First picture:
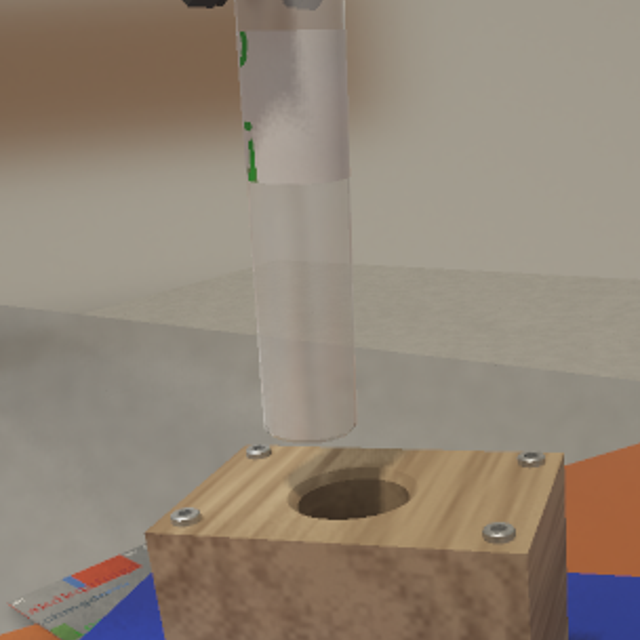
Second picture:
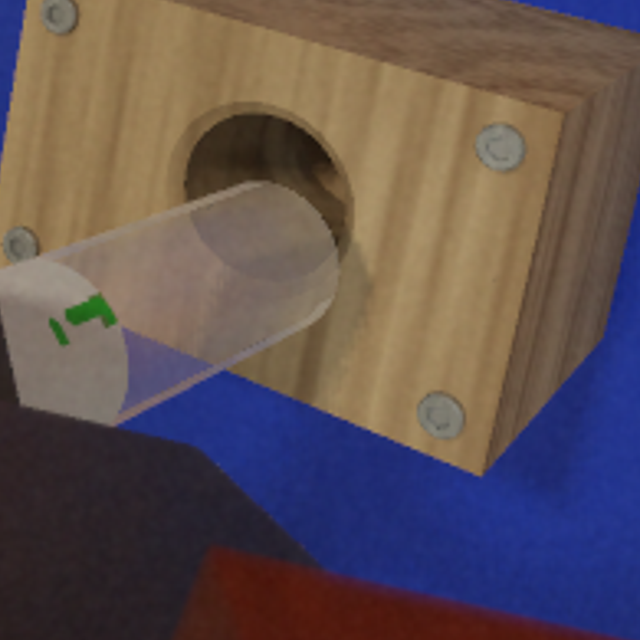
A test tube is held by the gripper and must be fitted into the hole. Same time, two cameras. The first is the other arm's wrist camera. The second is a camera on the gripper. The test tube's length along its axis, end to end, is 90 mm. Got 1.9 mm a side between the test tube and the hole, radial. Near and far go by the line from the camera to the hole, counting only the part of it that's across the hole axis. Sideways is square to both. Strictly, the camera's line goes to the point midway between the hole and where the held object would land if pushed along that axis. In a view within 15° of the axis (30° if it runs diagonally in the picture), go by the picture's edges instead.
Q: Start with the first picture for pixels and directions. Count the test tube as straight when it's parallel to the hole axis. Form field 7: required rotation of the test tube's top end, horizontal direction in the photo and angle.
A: Left, 4°
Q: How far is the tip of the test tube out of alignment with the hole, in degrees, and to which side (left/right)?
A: 4 degrees, left
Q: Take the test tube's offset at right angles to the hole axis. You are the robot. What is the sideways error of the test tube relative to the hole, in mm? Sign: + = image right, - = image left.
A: -6.3 mm
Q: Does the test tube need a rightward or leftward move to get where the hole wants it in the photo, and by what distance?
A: Rightward, 6.3 mm
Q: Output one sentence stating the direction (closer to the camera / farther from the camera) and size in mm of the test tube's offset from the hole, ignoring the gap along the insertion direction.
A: The test tube is 4.1 mm farther from the camera.
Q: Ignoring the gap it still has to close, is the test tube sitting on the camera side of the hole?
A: No
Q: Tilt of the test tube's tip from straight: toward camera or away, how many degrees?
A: Away, 2°
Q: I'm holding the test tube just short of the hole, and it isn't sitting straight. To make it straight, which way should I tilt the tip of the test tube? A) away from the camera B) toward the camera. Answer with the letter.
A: B
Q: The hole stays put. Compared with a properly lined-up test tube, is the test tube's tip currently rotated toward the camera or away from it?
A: The tip is rotated 2° away from the camera.
